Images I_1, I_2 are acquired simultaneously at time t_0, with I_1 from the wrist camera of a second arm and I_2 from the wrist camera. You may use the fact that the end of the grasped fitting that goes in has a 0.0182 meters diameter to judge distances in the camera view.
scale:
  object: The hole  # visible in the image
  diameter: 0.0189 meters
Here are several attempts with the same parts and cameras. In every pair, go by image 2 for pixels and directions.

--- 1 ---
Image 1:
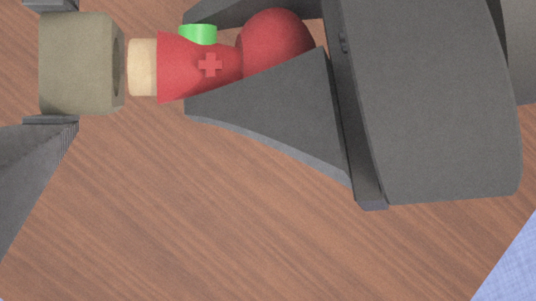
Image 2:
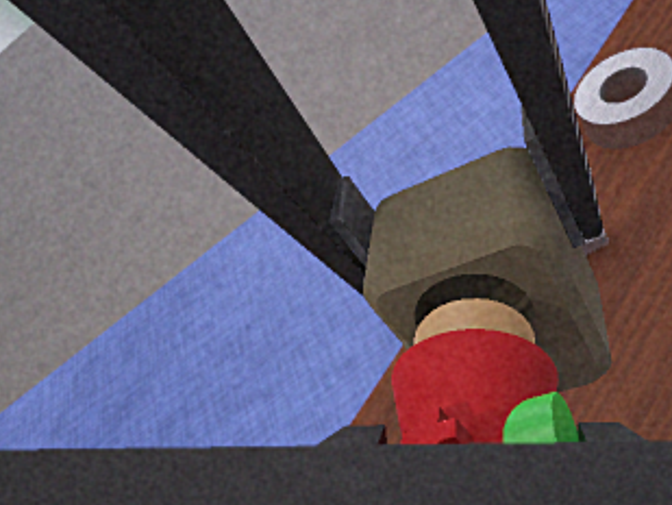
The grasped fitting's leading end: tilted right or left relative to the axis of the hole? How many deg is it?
0 deg
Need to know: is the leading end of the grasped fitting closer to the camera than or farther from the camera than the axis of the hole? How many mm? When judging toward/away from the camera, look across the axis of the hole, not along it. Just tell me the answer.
0 mm
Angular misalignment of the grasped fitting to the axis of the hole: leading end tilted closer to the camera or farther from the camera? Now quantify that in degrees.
0 deg
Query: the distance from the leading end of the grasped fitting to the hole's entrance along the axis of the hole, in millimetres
4 mm

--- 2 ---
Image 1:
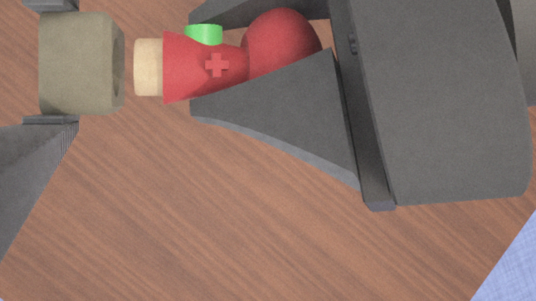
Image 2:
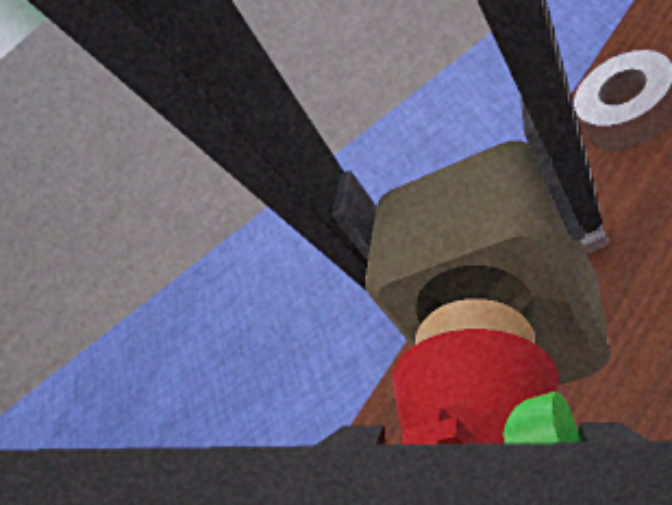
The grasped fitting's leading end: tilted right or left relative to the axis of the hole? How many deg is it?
0 deg
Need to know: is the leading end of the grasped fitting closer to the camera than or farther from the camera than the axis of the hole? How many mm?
0 mm
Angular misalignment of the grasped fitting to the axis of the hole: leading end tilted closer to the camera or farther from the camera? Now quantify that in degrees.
0 deg
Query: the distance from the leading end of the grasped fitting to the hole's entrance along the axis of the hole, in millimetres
6 mm

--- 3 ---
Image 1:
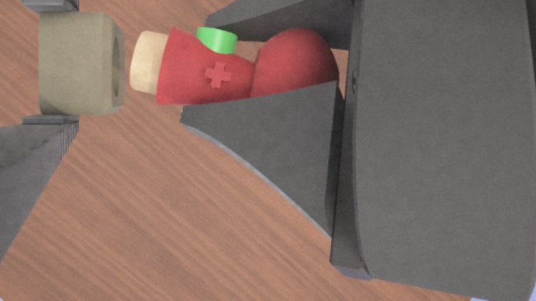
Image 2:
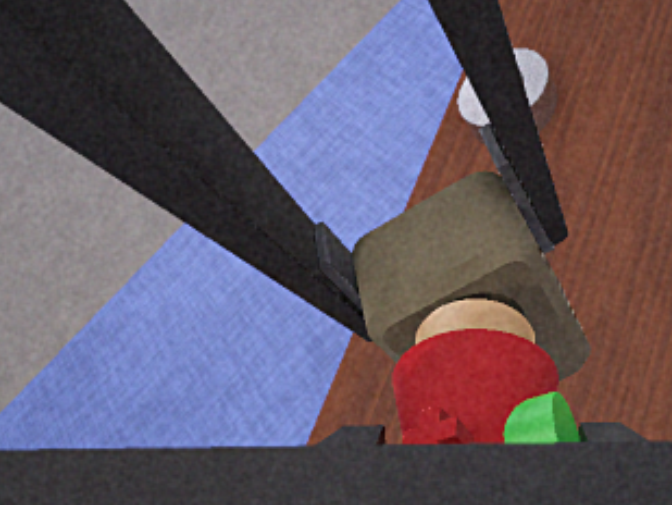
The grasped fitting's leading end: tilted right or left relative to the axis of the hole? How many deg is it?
Right, 14 deg
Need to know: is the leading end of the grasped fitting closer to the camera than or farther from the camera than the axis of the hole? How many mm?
Closer, 8 mm
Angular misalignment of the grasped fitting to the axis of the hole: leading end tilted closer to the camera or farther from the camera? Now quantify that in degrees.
Farther, 3 deg
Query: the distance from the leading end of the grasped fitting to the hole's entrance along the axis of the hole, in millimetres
8 mm

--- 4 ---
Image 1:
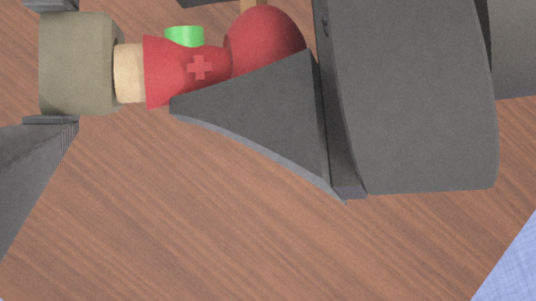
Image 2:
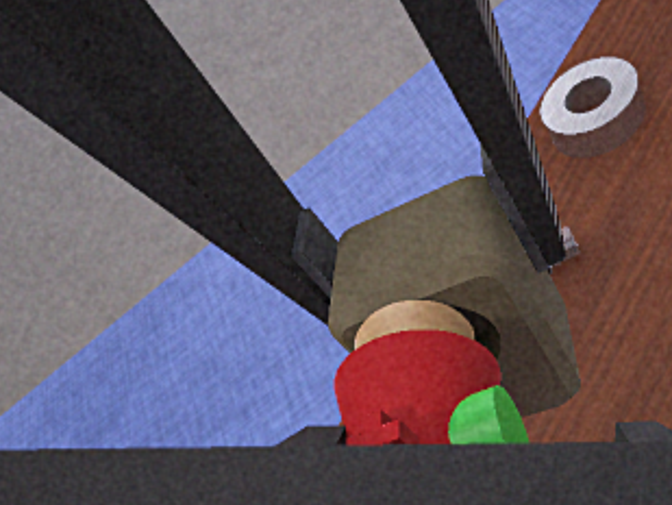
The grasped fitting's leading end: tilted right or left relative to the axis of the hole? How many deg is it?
Left, 4 deg
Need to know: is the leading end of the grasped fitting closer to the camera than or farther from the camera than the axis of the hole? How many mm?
Closer, 3 mm
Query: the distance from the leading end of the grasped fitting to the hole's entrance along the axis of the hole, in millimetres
1 mm
